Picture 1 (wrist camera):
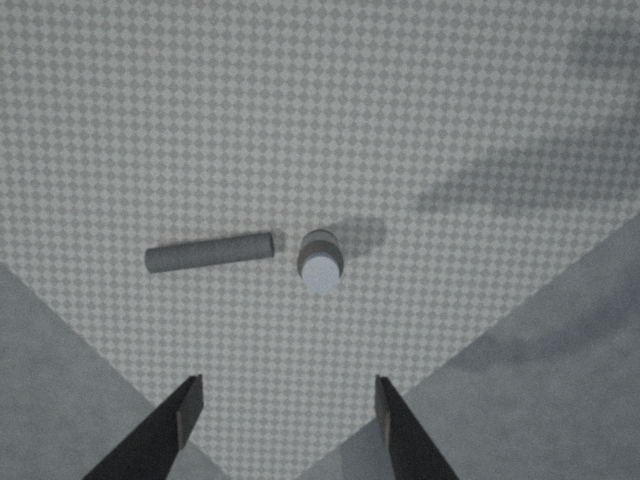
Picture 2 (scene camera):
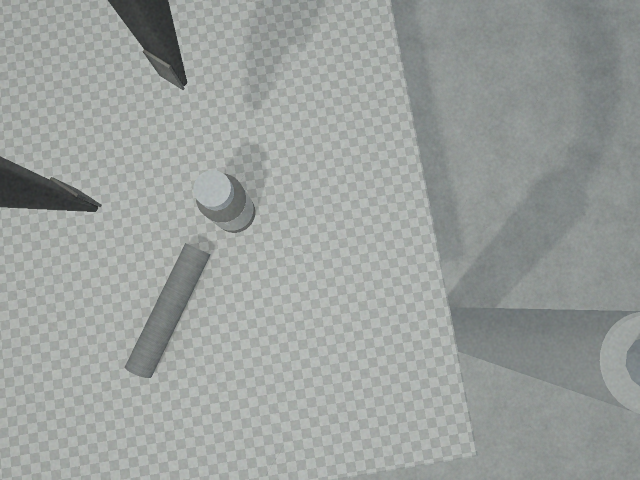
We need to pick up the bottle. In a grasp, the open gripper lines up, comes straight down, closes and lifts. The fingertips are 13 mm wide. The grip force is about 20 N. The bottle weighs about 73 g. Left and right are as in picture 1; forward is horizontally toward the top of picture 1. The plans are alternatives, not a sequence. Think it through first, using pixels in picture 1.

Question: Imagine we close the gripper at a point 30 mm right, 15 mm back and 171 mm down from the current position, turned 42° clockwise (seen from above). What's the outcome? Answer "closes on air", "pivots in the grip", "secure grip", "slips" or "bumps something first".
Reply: Open fingertips: (313, 263) and (369, 312)
Their height above the table: 74 mm
Way in: a finger hits the bottle at (317, 263).
Answer: bumps something first

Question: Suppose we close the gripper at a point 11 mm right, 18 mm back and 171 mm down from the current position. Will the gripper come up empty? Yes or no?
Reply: Open fingertips: (279, 291) and (356, 291)
Their height above the table: 74 mm
Way in: clear.
The fingers overlap it by 5 mm from their tips.
They meet a corner or a slope.
That's too steep for friction to hold.
Answer: Yes

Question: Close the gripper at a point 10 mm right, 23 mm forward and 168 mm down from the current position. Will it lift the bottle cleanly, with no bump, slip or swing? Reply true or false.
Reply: Open fingertips: (277, 243) and (356, 243)
Their height above the table: 78 mm
Way in: clear.
The fingers overlap it by 20 mm from their tips.
They meet a corner or a slope.
That's too steep for friction to hold.
Answer: false

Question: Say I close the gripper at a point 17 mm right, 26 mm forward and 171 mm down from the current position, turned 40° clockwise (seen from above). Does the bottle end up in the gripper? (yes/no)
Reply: Open fingertips: (295, 213) and (354, 263)
Their height above the table: 74 mm
Way in: clear.
The fingers overlap it by 23 mm from their tips.
They only catch its edge, so the first finger pushes it aside.
Answer: no
